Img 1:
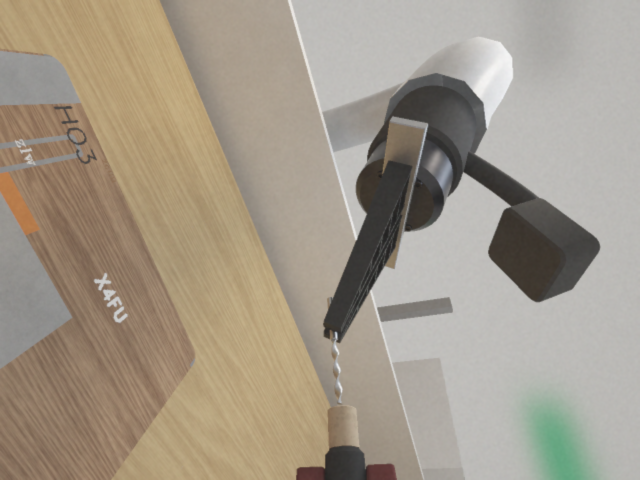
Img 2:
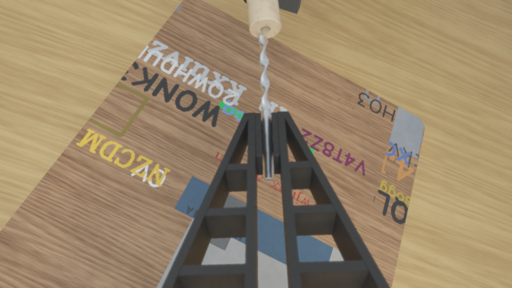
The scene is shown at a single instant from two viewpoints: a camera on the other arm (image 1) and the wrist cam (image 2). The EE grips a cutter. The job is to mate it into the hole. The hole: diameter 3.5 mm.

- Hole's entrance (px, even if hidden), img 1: [341, 409]
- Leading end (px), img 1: [339, 403]
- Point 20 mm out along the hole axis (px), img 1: [338, 357]
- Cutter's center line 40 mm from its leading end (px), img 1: [331, 313]
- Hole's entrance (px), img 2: [265, 29]
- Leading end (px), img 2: [263, 36]
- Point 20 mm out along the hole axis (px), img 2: [271, 82]
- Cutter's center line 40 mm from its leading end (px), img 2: [267, 152]
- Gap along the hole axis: 2 mm
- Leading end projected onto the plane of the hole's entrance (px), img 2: [262, 31]
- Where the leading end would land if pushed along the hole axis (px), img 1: [339, 410]
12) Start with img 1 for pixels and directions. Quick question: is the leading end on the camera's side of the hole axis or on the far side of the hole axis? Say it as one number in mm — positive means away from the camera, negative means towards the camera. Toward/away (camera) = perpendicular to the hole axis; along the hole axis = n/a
1
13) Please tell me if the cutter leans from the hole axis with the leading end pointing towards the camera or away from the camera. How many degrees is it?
Towards, 3°
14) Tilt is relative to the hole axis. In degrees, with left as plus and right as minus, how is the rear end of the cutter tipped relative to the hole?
+2°
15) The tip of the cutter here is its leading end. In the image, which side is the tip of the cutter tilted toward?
Right
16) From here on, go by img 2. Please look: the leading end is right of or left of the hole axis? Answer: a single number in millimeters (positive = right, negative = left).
-1
